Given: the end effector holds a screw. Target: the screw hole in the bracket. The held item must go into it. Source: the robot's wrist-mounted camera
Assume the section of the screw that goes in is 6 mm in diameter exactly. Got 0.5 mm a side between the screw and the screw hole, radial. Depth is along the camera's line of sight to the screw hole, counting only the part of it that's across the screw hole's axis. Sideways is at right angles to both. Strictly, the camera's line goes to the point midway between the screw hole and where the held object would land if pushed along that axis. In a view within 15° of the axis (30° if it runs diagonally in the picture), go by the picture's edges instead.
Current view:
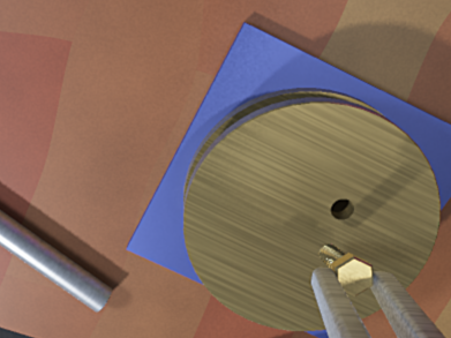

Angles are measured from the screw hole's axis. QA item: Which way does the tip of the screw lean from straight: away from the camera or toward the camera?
The tip leans 11.1° away from the camera.

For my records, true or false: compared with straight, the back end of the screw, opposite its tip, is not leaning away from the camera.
True

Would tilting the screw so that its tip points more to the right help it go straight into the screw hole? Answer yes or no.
yes

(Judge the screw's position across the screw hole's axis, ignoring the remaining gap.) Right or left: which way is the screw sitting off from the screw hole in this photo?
left

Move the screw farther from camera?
No

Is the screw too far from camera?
Yes

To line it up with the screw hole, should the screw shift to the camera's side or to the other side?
the camera's side
